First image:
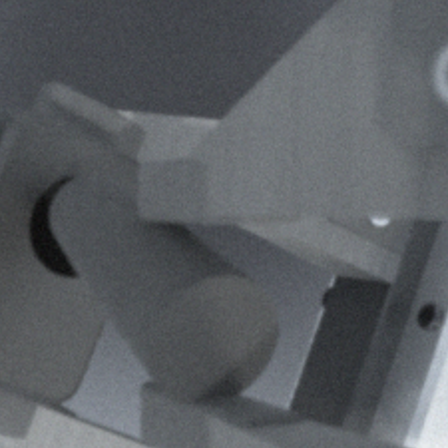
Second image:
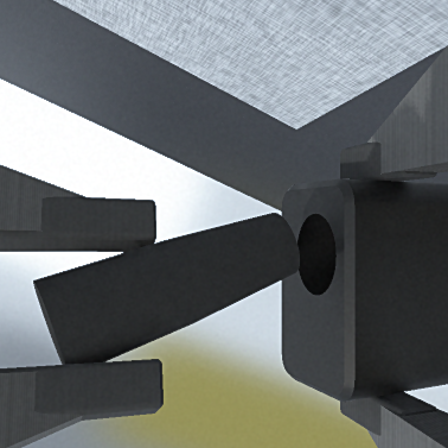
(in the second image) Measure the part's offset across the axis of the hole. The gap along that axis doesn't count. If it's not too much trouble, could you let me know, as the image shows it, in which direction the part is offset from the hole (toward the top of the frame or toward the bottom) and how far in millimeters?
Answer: Toward the top of the frame, 2.2 mm
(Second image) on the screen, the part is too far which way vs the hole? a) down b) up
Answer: b
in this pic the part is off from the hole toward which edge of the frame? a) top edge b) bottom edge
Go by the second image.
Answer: a
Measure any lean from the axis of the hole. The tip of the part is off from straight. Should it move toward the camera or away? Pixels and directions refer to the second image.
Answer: away
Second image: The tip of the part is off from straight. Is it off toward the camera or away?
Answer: toward
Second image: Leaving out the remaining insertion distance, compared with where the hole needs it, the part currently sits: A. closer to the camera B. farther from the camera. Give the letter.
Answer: B
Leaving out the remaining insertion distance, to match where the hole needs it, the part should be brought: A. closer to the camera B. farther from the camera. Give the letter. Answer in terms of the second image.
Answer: A
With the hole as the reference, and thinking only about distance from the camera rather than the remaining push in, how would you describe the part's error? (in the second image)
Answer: Further from the camera than the target
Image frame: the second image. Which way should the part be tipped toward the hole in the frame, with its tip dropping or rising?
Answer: dropping
